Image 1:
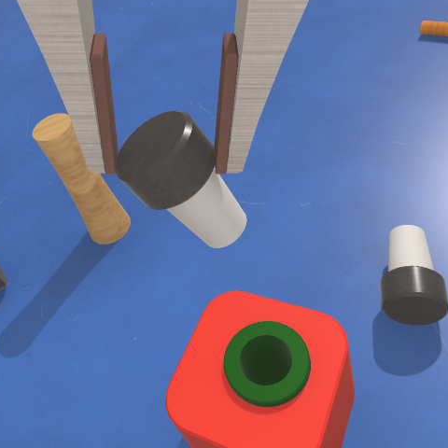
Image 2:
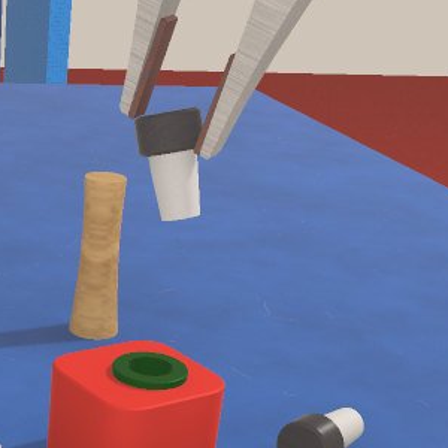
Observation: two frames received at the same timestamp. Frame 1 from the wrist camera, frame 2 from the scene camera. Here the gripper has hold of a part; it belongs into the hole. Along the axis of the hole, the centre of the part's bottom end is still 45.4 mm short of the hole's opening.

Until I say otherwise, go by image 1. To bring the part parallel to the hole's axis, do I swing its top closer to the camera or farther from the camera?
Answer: Closer

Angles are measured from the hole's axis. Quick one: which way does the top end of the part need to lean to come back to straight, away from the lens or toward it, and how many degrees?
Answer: Toward the lens, 7°

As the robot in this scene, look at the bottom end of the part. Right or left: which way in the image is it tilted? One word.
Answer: right

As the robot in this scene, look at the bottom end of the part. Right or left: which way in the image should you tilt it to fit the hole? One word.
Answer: left

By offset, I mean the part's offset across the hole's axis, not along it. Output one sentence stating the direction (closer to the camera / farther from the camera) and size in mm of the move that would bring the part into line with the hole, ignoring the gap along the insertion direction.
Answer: Move it 11.7 mm closer to the camera.

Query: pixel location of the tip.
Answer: x=225, y=227

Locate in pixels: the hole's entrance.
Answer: x=265, y=359

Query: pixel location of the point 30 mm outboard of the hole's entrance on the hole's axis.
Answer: x=244, y=303

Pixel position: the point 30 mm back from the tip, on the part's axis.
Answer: x=152, y=145

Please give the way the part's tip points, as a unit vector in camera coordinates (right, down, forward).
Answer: [0.56, 0.64, 0.53]

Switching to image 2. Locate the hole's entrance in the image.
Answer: x=150, y=366

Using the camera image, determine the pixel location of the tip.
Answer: x=180, y=217

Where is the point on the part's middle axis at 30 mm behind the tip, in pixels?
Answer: x=167, y=115

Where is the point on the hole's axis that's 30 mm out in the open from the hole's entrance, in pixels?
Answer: x=160, y=276

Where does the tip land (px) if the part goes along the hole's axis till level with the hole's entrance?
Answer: x=164, y=354

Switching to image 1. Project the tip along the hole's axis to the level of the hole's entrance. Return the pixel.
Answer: x=258, y=322
